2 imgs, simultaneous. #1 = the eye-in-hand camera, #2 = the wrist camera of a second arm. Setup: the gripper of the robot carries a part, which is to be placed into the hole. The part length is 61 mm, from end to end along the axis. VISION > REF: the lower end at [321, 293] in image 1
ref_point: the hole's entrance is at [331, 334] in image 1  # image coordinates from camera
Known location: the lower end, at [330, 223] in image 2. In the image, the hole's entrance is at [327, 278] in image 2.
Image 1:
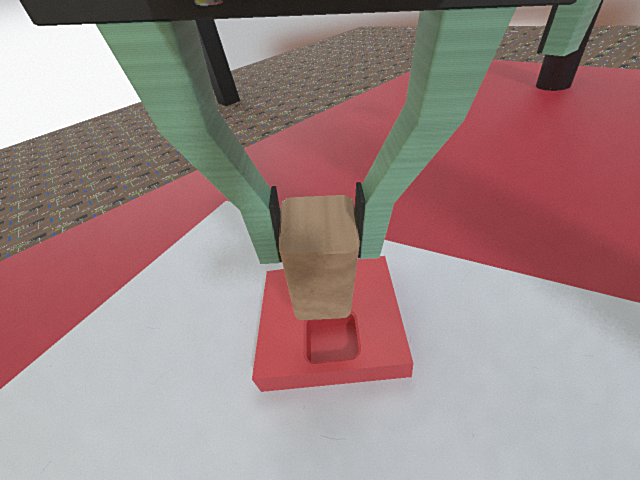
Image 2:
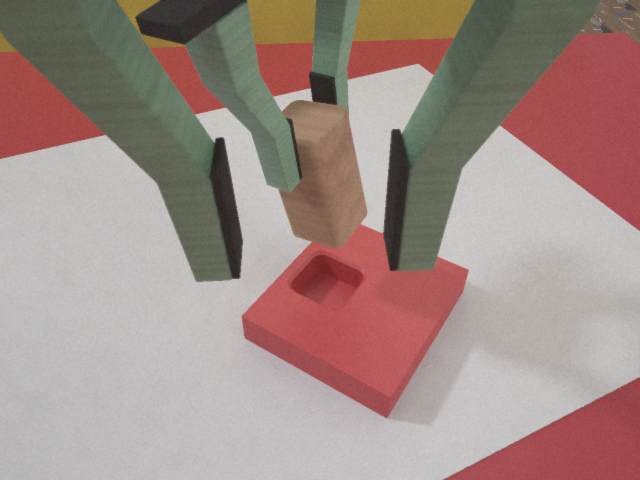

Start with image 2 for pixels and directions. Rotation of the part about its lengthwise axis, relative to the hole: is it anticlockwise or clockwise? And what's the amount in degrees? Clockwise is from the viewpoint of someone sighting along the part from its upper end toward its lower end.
0 degrees

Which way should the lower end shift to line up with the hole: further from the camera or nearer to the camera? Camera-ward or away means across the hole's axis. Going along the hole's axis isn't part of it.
Further

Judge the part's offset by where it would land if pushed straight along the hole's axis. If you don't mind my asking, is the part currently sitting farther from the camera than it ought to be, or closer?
closer

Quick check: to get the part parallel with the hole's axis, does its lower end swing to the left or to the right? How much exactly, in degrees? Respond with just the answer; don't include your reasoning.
12 degrees left

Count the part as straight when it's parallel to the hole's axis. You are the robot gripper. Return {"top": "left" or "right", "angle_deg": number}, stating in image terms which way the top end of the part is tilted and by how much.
{"top": "left", "angle_deg": 12}

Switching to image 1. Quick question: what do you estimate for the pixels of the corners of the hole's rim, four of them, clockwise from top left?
[306, 315], [353, 310], [359, 356], [305, 362]

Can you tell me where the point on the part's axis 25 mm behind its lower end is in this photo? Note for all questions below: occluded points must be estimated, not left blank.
[320, 270]

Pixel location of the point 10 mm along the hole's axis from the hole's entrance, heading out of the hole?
[328, 326]

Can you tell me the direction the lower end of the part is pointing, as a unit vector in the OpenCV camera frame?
[0.02, 0.60, 0.80]

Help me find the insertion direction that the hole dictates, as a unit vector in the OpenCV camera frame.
[0.15, 0.72, 0.67]

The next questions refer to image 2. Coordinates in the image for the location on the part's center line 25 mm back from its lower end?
[320, 185]

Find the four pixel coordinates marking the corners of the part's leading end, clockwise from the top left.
[321, 198], [369, 211], [340, 250], [291, 235]

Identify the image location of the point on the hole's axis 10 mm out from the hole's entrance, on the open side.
[328, 266]

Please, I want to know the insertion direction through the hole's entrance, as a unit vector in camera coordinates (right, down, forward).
[-0.01, 0.72, 0.69]

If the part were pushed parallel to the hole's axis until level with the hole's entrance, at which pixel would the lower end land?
[328, 280]

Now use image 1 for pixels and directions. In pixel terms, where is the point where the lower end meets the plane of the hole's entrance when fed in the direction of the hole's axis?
[331, 333]

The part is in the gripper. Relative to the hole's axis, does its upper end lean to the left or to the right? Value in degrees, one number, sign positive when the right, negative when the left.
+5

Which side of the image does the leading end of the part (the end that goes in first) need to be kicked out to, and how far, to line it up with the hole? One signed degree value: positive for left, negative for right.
-5°
